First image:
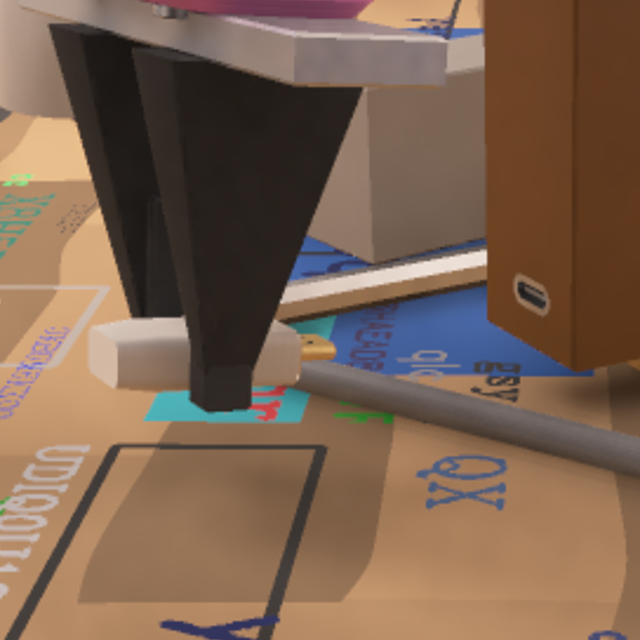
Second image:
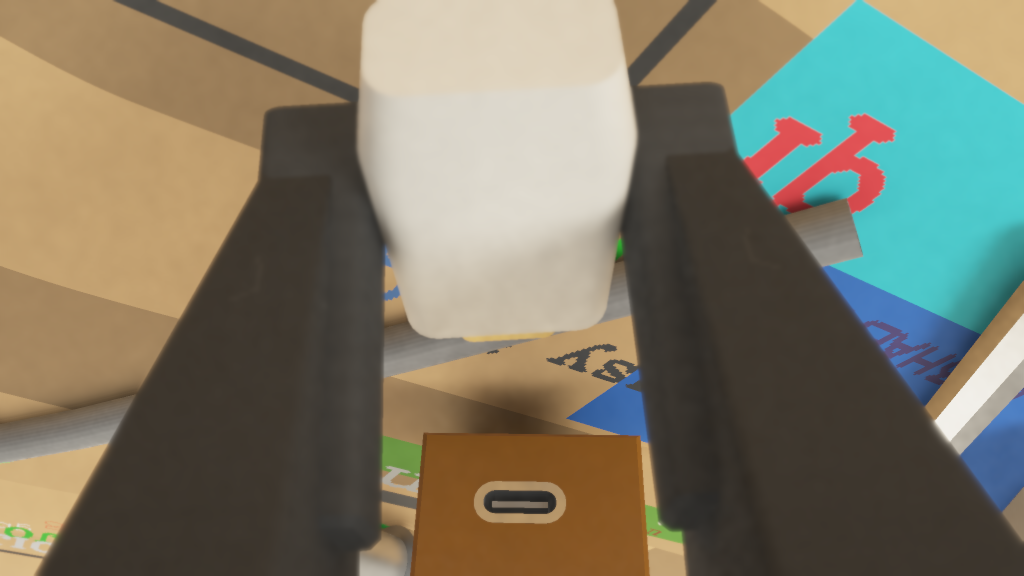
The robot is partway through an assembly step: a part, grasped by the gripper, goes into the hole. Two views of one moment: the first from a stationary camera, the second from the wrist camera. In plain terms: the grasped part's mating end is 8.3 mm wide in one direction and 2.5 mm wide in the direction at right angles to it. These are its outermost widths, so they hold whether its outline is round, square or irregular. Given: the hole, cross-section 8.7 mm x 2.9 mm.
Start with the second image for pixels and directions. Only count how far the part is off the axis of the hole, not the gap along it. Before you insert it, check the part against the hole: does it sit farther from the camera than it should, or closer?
Farther
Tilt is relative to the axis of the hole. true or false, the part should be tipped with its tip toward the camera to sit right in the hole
true
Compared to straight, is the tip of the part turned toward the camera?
No
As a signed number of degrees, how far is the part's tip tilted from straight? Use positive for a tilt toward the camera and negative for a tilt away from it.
-8.2°
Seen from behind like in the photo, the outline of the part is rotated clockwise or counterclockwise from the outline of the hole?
counterclockwise
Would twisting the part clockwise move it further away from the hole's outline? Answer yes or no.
No
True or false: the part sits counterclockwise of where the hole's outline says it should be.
True.
